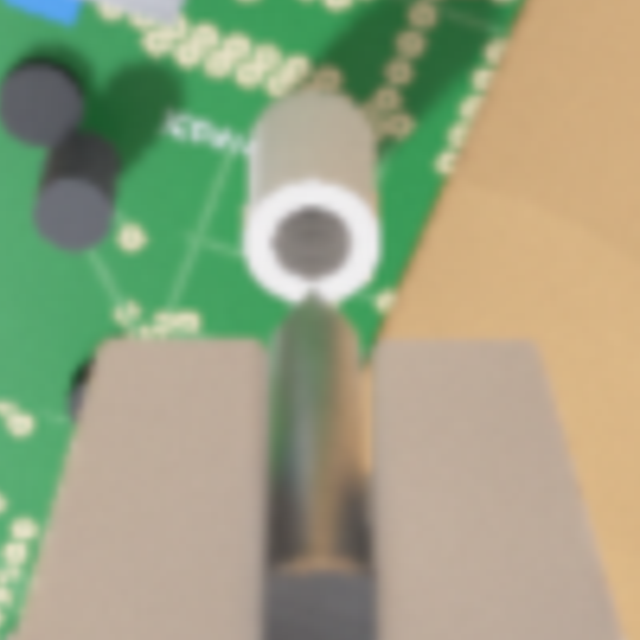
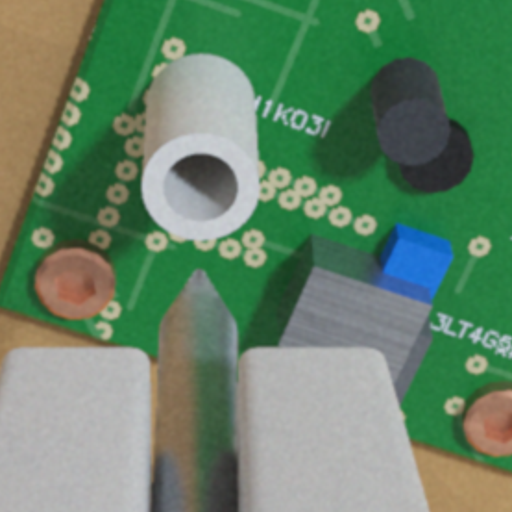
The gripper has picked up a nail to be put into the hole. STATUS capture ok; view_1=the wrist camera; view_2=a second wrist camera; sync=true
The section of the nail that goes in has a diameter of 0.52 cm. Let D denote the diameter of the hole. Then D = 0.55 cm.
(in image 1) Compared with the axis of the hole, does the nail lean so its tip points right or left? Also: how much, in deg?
Left, 0.5°
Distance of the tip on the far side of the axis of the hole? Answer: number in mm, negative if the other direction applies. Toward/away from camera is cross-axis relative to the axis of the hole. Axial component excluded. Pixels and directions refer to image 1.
-2
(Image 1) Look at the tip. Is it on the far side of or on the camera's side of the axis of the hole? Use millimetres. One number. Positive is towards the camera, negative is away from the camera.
2
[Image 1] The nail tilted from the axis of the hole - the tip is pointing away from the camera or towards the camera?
Away
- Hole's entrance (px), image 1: [312, 243]
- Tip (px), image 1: [313, 290]
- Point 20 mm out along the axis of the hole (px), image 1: [312, 401]
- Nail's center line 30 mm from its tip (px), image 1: [319, 555]
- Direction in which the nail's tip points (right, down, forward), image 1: [-0.01, -0.50, 0.87]
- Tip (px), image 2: [199, 273]
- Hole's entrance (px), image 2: [200, 187]
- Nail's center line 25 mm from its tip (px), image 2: [195, 484]
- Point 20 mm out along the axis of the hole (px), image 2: [200, 323]
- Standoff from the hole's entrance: 10 mm
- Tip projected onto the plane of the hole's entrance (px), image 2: [199, 209]
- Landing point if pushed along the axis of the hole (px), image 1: [313, 218]
